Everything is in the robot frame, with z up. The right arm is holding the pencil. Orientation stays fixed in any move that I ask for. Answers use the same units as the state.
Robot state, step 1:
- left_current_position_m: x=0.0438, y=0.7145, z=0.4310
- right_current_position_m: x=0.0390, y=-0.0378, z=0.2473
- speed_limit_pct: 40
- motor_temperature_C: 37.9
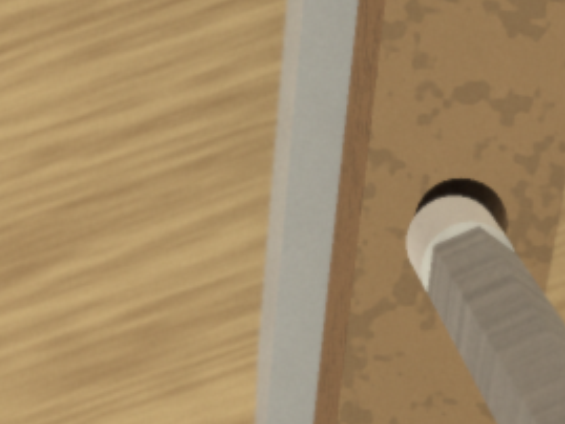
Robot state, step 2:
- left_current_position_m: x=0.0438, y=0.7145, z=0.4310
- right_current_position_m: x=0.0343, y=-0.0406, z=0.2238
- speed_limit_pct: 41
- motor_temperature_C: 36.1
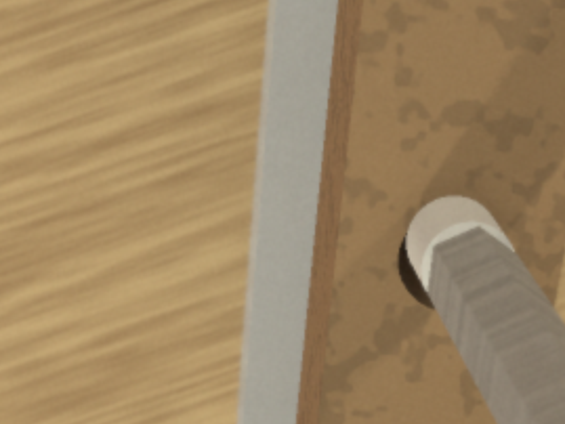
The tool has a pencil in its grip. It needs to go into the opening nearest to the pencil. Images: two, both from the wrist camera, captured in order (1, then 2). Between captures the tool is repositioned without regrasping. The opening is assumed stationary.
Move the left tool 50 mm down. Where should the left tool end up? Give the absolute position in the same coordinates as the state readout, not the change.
x=0.0438, y=0.7145, z=0.3810
